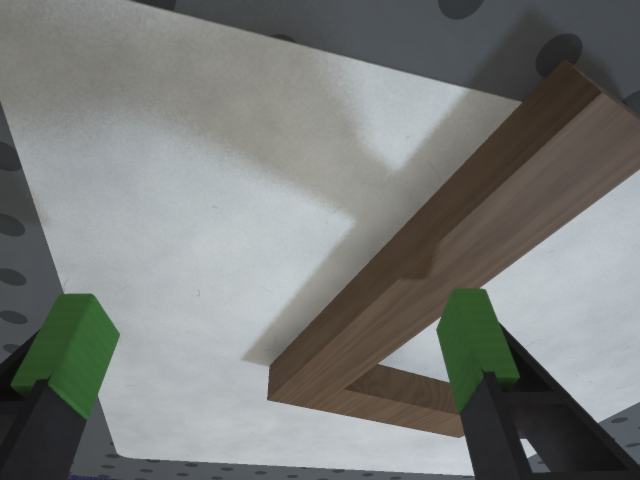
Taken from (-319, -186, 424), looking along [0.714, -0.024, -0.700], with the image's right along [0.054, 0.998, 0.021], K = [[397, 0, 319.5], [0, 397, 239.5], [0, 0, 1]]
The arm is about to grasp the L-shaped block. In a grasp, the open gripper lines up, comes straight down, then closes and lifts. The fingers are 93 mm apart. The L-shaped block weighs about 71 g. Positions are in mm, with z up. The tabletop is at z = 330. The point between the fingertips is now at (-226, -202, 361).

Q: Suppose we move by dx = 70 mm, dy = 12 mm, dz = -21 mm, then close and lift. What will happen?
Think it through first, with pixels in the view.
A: Open fingertips: (221, 362) and (431, 359)
Their height above the table: 10 mm
Way in: clear.
The fingers overlap it by 8 mm from their tips.
Width at the pads: 39 mm
Once gripped, the pads press on it head-on.
Weight: about 71 g
Center of mass: (400, 342), 34 mm horizontally from the middle of where it's gripped
The pads can hold that.
Answer: It's held firmly, and lifts cleanly.
